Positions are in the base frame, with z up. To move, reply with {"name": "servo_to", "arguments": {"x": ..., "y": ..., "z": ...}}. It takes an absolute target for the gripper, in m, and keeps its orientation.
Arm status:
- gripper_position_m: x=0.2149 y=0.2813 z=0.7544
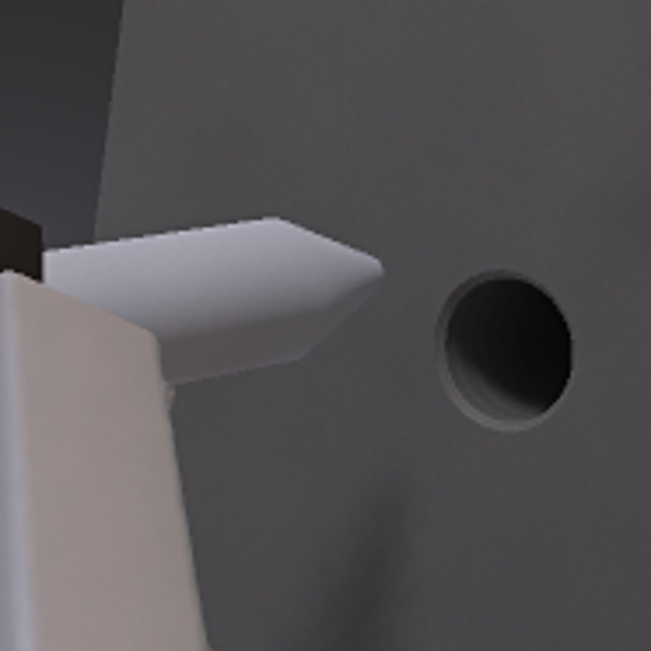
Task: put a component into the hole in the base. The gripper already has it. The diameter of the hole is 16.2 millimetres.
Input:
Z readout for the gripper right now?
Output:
0.7544 m

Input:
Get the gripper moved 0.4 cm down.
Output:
{"name": "servo_to", "arguments": {"x": 0.2149, "y": 0.2813, "z": 0.7504}}

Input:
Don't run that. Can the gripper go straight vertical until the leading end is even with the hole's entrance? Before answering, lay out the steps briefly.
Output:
Now at x=0.2149 y=0.2813 z=0.7544
Move by x=0.0000 y=0.0000 z=-0.0142
x: 0.2149 + 0.0000 = 0.2149
y: 0.2813 + 0.0000 = 0.2813
z: 0.7544 - 0.0142 = 0.7402
Final answer: {"name": "servo_to", "arguments": {"x": 0.2149, "y": 0.2813, "z": 0.7402}}
